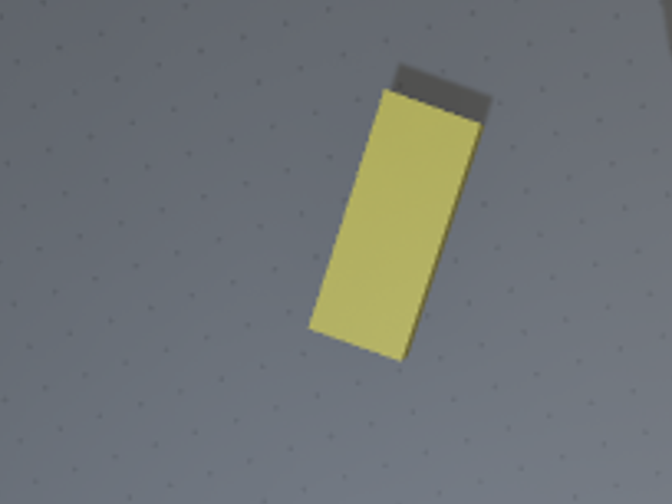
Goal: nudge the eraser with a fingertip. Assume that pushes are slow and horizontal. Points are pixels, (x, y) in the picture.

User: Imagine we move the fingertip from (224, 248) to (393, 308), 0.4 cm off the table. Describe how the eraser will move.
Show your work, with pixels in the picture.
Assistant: In the picture, it goes mostly right.
The center of mass is at (396, 227).
The push's line passes below the center of mass.
Pushing right, below the center of mass, turns it counterclockwise.
Answer: It slides, and turns counterclockwise by about 45° (seen from above).
